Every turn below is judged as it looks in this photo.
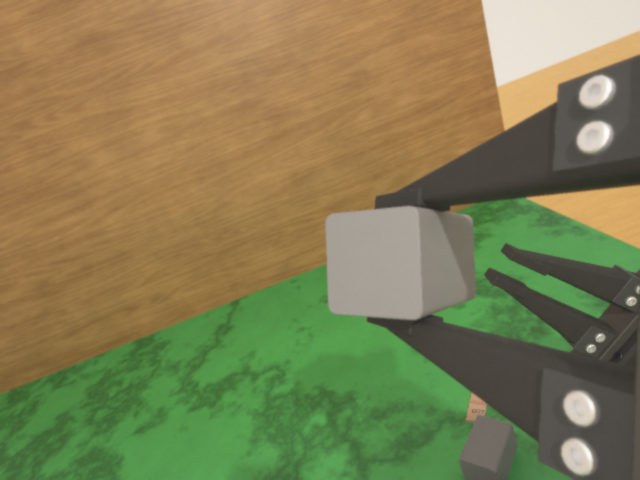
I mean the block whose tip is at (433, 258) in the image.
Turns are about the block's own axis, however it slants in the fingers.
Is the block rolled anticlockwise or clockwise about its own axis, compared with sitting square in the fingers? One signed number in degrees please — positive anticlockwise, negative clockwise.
5
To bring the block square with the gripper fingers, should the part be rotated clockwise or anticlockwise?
clockwise
